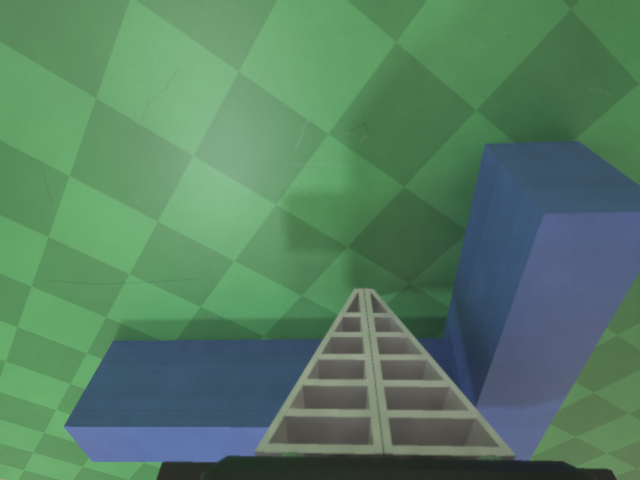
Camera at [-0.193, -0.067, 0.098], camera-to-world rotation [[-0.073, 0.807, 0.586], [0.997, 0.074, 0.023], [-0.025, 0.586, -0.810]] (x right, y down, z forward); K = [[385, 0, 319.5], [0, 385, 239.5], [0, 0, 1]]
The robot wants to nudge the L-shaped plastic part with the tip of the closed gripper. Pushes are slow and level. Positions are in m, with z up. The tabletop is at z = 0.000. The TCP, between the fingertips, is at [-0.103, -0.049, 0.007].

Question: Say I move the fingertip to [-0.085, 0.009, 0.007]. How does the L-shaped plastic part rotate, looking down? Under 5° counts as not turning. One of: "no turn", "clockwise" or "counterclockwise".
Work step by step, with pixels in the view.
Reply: The push goes from [362, 302] to [515, 349].
In the view, it goes mostly right.
The center of mass is at [364, 369]. Projected to the push's height, it's at [362, 343].
The push's line passes above the center of mass.
Pushing right, above the center of mass, turns it clockwise.
Answer: clockwise
